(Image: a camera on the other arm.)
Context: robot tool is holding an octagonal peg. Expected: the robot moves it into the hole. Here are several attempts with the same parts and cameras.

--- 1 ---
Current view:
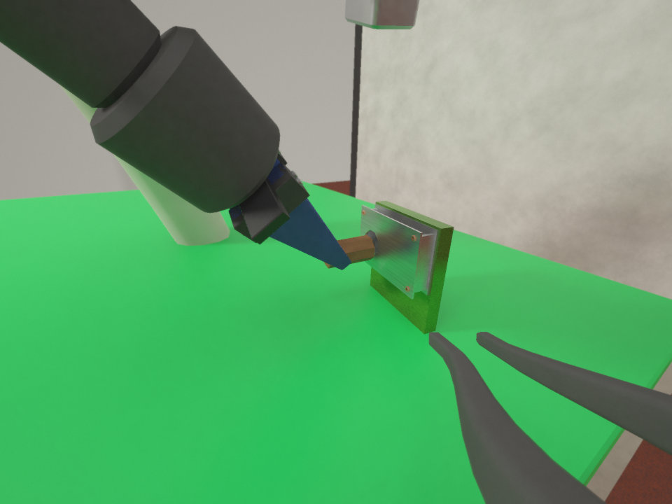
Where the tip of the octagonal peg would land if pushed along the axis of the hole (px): (370, 247)

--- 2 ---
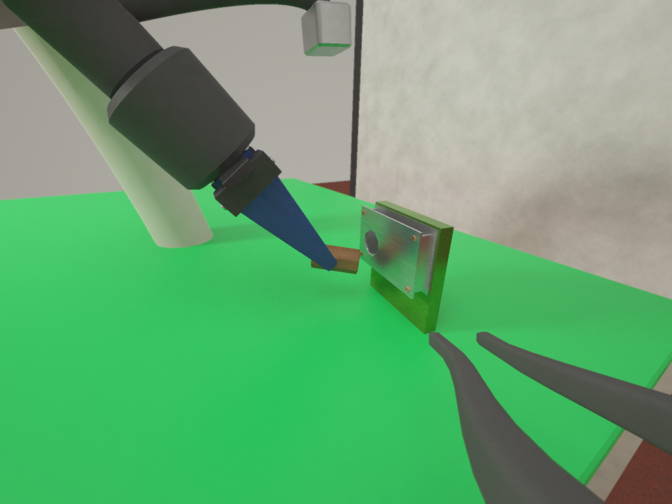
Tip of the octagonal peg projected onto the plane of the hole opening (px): (369, 259)

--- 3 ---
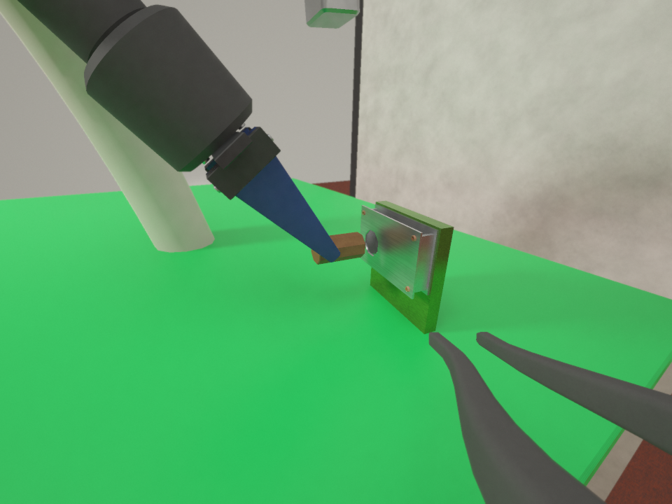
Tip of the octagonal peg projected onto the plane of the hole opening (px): (371, 242)

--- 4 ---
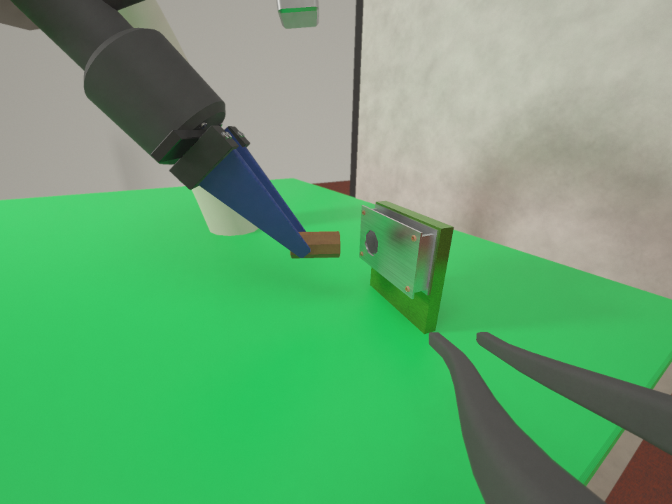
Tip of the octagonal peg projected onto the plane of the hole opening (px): (369, 239)

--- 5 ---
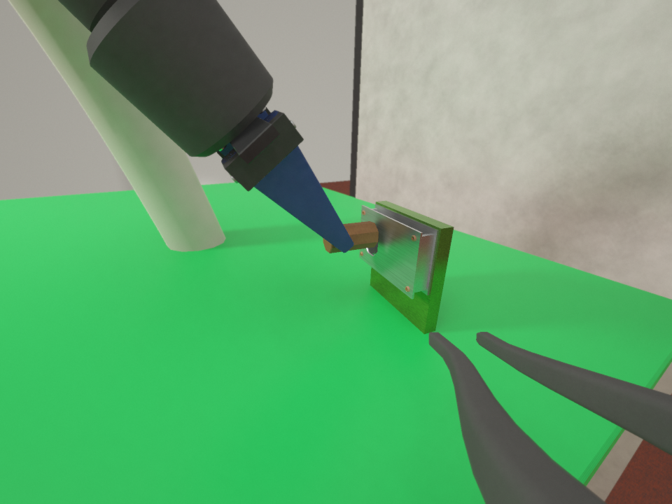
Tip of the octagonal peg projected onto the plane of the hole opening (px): (376, 233)

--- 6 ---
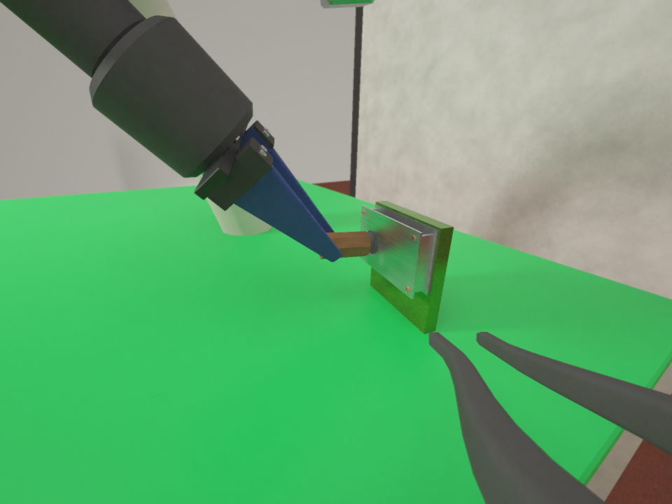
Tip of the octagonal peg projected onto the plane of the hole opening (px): (371, 242)

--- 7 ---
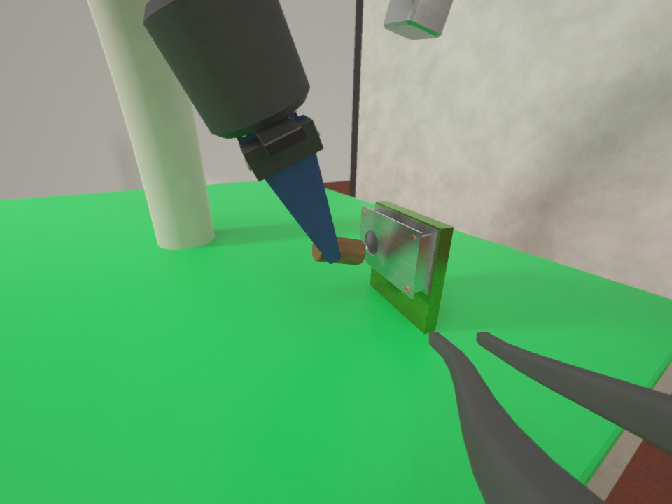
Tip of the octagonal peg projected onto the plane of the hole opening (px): (370, 250)

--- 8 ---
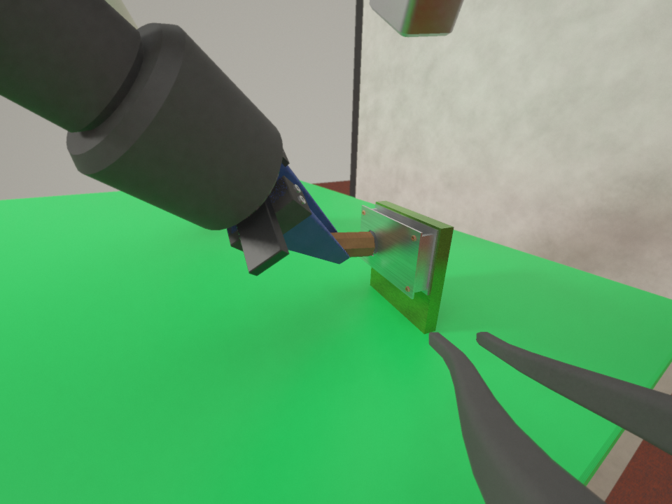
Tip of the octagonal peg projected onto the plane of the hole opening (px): (372, 243)
